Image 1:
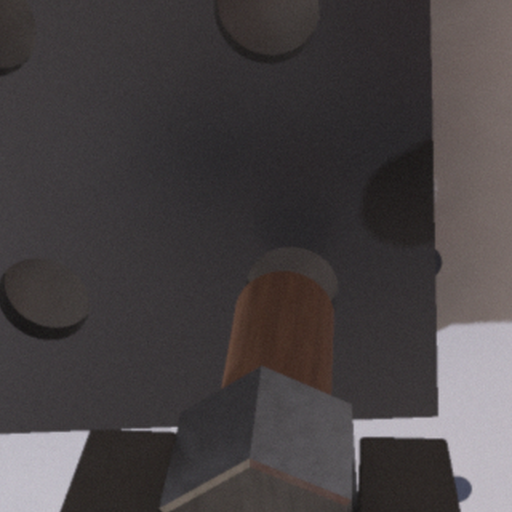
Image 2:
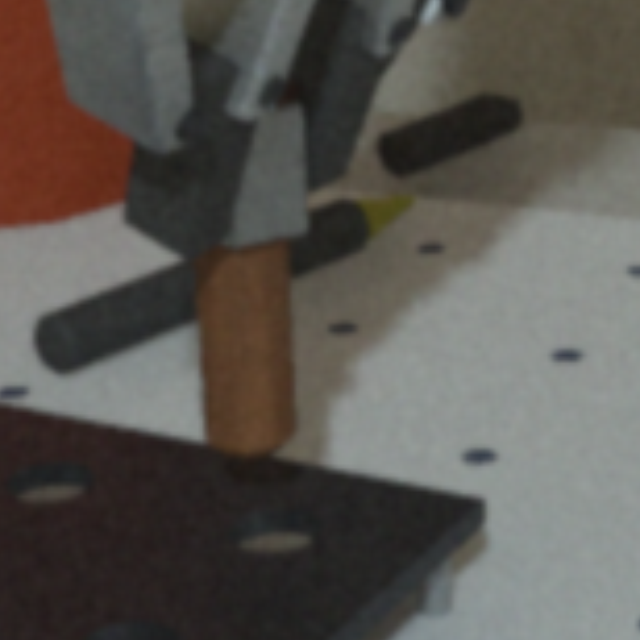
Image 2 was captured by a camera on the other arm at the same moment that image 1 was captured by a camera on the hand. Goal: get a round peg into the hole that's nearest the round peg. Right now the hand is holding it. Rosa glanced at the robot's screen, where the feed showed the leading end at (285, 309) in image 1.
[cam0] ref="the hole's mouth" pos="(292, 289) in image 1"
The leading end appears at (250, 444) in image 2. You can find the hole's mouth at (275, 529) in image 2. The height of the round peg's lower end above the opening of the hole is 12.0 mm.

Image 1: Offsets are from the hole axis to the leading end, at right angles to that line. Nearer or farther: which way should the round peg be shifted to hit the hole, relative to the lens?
Farther
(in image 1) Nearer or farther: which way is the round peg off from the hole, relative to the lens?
Nearer
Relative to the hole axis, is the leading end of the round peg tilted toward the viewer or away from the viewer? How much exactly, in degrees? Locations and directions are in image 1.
toward, 0.1 deg
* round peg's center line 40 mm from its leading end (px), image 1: (266, 495)
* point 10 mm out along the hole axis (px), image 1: (288, 323)
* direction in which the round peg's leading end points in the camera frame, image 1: [-0.01, -0.55, 0.83]
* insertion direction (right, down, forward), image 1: [0.00, -0.55, 0.84]
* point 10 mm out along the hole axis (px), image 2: (271, 461)
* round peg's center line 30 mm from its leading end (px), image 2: (240, 232)
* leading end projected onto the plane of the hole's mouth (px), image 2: (256, 525)
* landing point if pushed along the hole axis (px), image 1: (290, 268)
